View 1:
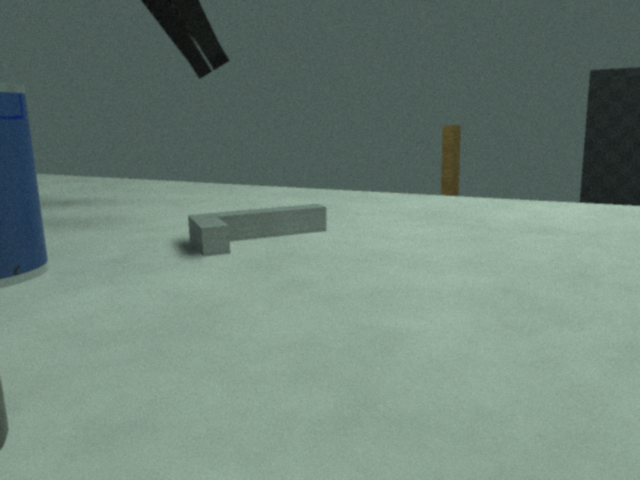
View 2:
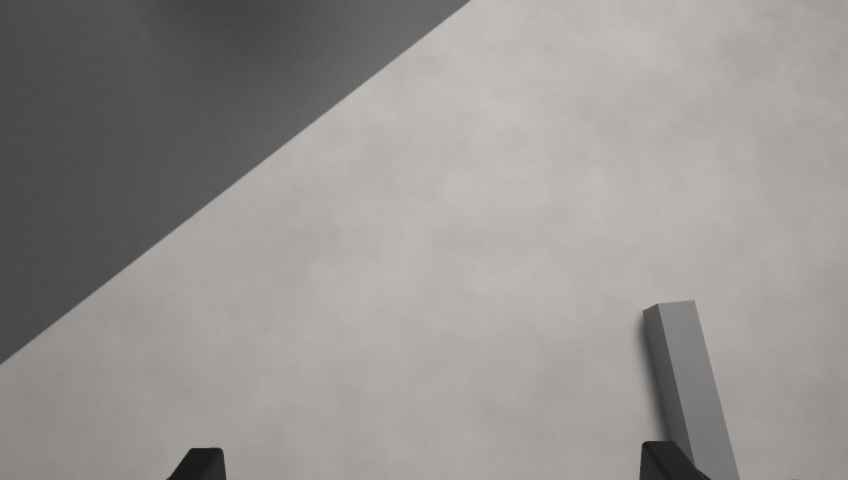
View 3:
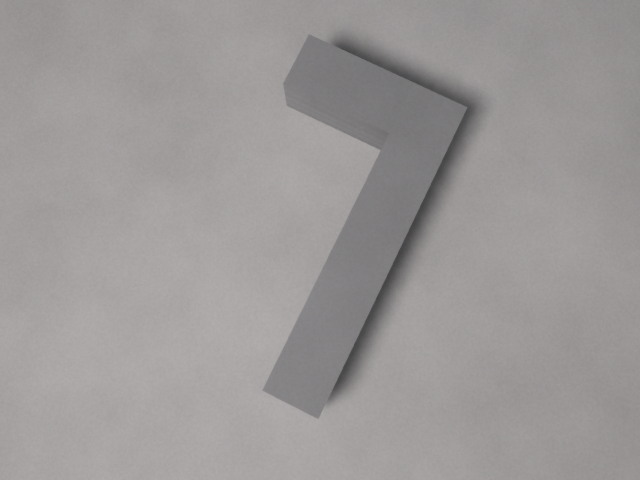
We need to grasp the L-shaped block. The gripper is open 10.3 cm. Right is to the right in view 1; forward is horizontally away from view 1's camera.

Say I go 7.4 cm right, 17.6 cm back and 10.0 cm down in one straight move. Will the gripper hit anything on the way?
No.
